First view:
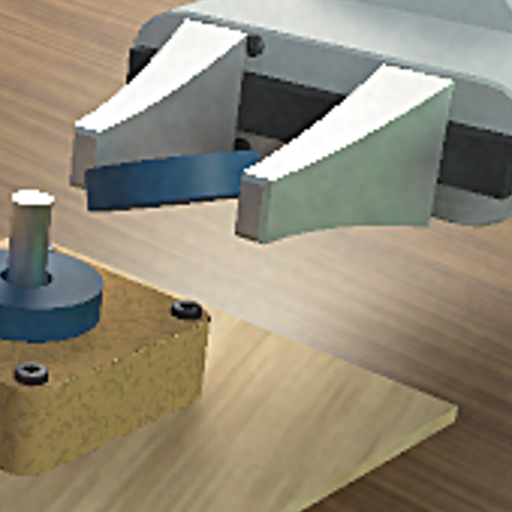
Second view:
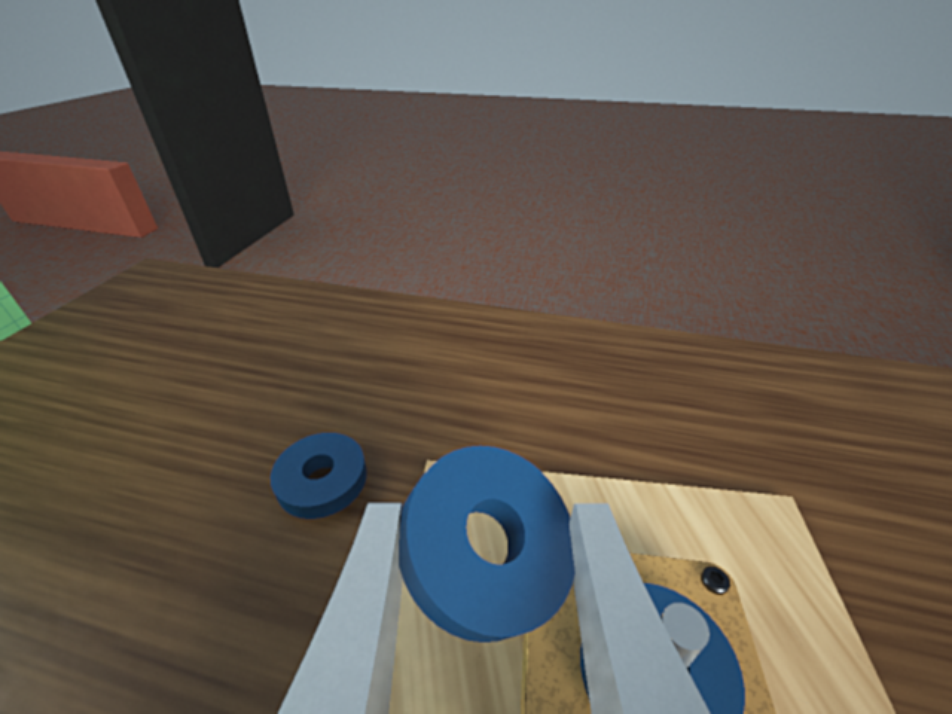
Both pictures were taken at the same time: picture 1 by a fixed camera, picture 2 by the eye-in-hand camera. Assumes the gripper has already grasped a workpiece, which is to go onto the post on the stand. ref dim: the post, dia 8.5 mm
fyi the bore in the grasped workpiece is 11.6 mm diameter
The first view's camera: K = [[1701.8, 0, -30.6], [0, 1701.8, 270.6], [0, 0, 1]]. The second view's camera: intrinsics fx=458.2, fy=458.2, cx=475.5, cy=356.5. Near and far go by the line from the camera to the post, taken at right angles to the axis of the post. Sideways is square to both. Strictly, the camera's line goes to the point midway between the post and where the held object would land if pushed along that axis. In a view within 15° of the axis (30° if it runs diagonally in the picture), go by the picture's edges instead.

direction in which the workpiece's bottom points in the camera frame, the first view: [0.10, 0.99, 0.00]
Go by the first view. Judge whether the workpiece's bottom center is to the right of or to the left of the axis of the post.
right
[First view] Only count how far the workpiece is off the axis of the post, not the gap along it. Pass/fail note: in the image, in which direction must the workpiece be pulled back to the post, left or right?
Left
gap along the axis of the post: 1.24 cm
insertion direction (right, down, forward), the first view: [-0.06, 0.92, 0.39]
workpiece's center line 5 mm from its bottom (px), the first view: [172, 177]
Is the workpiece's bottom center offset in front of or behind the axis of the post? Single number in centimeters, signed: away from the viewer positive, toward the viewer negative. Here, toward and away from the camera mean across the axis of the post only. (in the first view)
-2.96
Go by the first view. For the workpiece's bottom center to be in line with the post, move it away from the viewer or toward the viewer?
away
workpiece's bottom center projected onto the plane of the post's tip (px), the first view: [168, 263]
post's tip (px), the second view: [685, 625]
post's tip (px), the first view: [32, 198]
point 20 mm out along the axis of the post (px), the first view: [39, 107]
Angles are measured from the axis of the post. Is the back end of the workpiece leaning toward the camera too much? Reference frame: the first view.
No
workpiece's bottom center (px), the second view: [480, 542]
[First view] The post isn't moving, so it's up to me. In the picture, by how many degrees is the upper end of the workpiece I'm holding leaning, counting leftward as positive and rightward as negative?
11.2°
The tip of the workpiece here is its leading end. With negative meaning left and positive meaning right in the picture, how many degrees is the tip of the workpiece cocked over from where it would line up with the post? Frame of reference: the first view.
11.2°
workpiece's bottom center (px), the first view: [174, 203]
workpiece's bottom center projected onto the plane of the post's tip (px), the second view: [480, 573]
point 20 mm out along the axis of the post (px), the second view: [720, 576]
